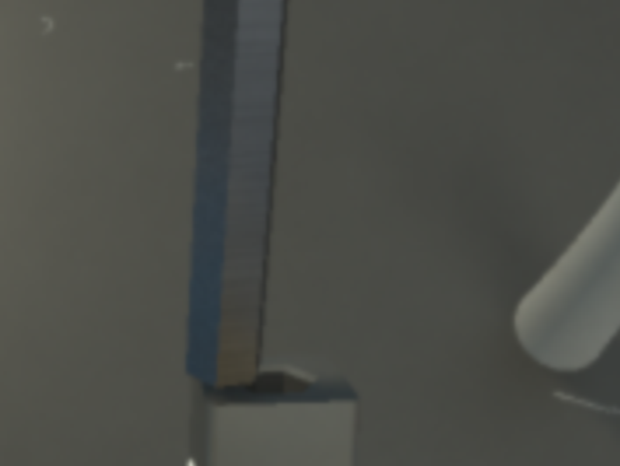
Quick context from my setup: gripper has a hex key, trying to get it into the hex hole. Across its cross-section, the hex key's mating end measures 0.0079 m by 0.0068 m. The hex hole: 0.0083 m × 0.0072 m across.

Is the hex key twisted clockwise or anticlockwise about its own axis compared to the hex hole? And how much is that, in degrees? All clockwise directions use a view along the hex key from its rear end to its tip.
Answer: 10 degrees anticlockwise
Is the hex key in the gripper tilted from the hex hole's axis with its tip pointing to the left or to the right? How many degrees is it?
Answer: 2 degrees left
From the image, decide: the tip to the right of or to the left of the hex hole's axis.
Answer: Left
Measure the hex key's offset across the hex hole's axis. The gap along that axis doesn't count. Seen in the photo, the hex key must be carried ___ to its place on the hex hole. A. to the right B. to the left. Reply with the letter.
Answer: A
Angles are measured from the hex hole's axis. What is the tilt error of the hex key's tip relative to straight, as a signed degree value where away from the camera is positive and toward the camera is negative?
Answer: +11°
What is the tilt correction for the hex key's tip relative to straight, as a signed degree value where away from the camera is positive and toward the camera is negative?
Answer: -11°
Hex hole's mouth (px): (272, 379)
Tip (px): (223, 371)
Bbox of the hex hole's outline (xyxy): [233, 366, 310, 392]
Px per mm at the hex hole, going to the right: 9.9
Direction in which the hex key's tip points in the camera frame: [-0.04, 0.92, 0.40]
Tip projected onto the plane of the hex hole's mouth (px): (222, 388)
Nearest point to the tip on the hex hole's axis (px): (272, 362)
